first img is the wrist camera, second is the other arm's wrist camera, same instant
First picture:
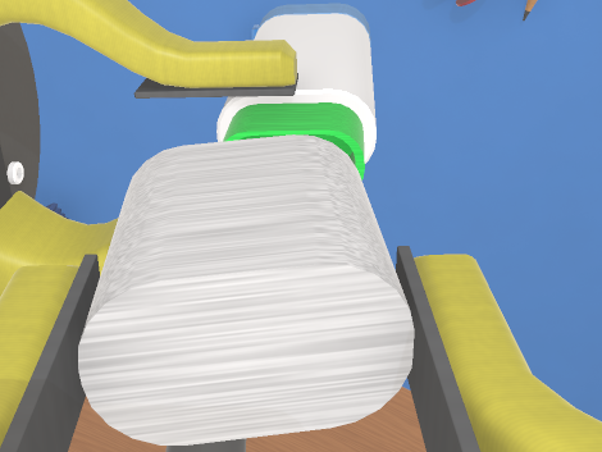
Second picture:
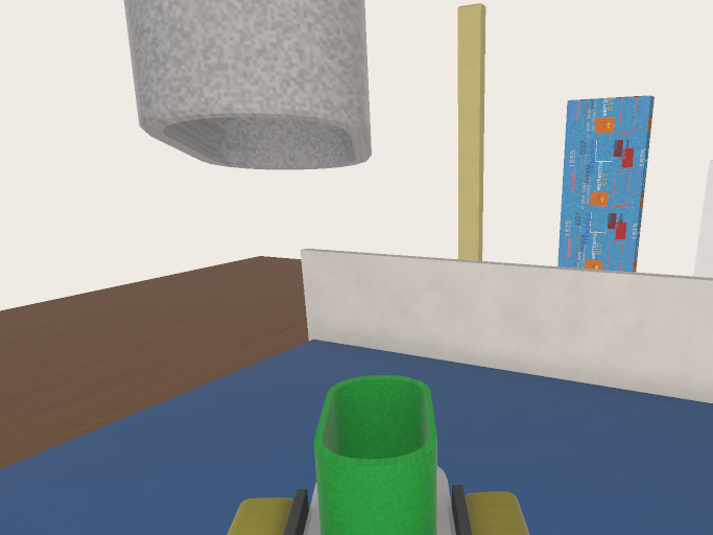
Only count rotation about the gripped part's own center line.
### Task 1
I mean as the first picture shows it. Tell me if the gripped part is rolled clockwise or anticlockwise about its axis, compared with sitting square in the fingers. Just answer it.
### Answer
Anticlockwise
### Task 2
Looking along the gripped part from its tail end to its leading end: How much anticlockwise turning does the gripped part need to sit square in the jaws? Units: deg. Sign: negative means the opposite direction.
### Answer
-4
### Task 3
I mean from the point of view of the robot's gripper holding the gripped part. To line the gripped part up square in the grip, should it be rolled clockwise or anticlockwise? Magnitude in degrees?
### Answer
Clockwise, 4°
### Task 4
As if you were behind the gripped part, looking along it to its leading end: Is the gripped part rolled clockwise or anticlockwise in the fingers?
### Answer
Anticlockwise
